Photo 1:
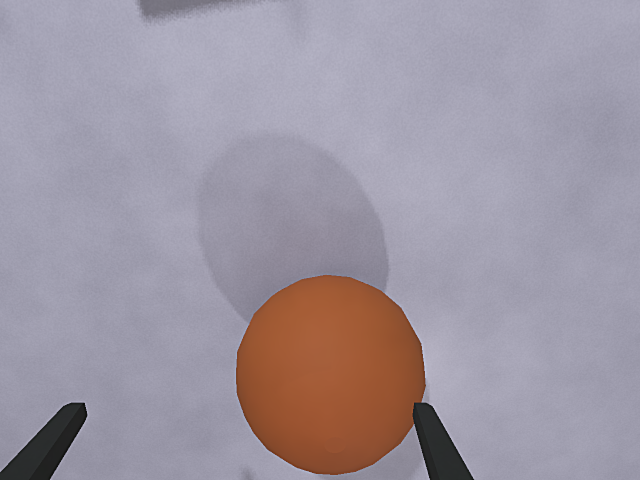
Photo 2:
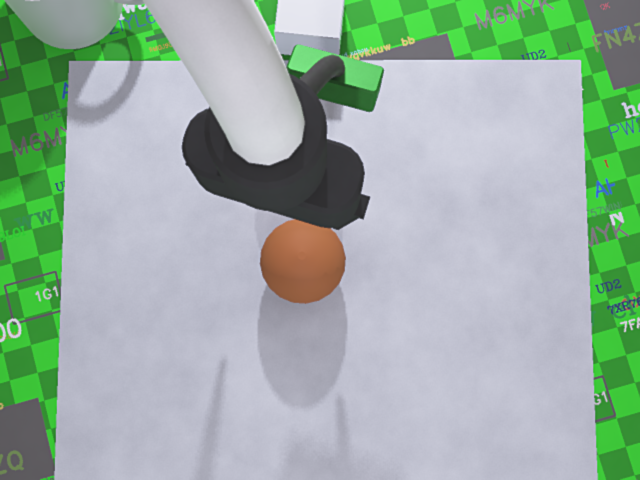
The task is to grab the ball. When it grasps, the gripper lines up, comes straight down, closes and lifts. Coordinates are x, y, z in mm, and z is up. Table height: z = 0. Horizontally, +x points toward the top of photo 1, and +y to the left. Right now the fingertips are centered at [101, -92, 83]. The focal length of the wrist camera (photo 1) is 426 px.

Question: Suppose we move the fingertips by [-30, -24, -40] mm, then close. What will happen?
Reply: It's held firmly, and lifts cleanly.

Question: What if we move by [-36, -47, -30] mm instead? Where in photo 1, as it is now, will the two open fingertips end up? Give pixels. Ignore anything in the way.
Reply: [292, 422] and [521, 422]

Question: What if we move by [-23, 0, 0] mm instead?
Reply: [104, 476] and [406, 475]

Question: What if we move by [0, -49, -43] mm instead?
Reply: [297, 310] and [528, 312]

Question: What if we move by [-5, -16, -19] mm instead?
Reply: [177, 371] and [451, 372]
